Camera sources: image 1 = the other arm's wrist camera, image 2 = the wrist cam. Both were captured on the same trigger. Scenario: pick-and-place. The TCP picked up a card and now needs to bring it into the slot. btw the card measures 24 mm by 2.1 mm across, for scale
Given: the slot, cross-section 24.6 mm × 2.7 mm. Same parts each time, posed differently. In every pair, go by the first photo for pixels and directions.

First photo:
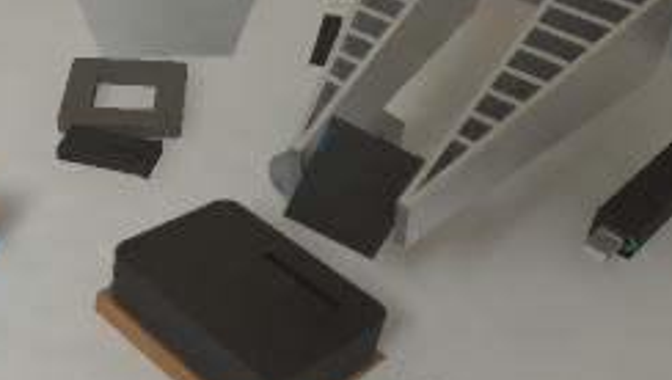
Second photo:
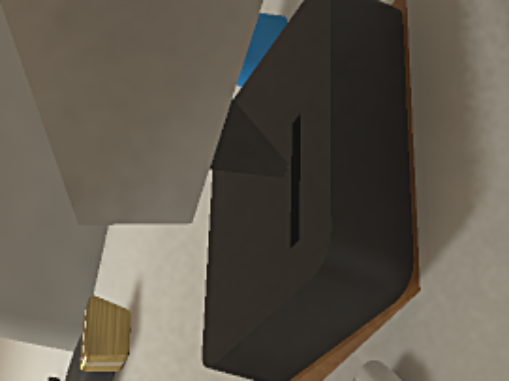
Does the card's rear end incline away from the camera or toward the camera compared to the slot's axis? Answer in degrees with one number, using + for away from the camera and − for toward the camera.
-8

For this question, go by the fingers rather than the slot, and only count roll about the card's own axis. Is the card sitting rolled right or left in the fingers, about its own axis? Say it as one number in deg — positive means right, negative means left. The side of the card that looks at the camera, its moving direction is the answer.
18

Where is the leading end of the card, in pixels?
(328, 235)

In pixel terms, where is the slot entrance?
(302, 280)

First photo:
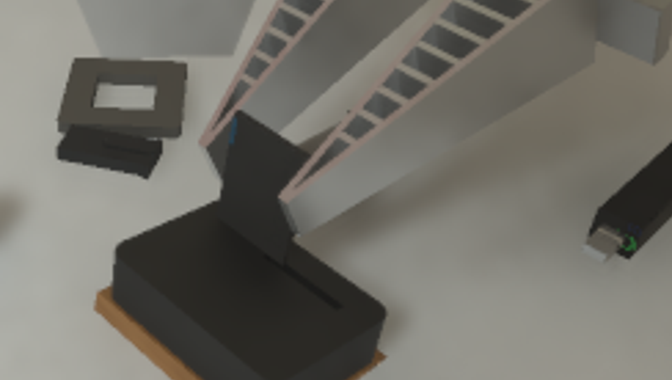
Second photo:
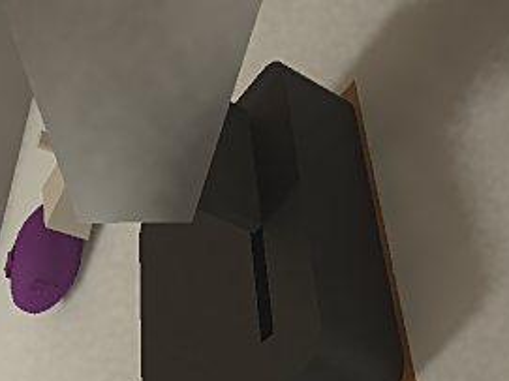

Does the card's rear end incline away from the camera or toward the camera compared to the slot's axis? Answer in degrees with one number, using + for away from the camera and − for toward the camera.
-1

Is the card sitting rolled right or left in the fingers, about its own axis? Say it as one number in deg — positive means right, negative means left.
0

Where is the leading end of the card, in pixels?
(251, 239)

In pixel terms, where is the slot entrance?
(302, 280)

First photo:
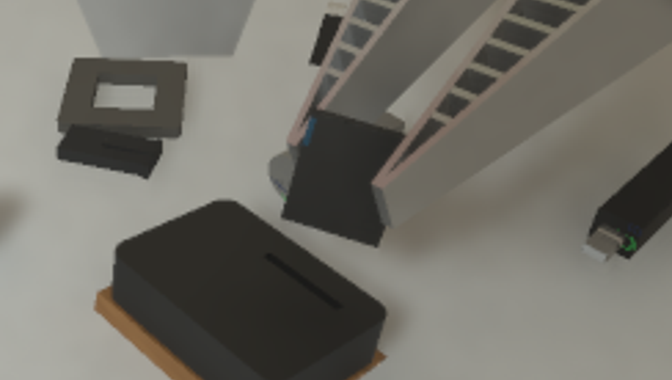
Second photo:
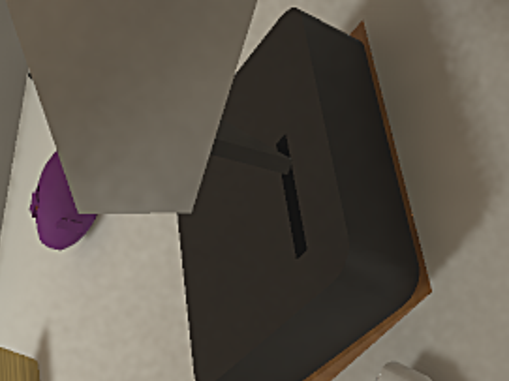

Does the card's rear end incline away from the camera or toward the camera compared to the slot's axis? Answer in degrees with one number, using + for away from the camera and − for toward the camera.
-5

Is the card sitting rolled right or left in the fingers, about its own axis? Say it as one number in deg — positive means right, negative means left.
30

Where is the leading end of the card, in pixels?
(329, 230)

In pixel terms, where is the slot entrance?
(302, 280)
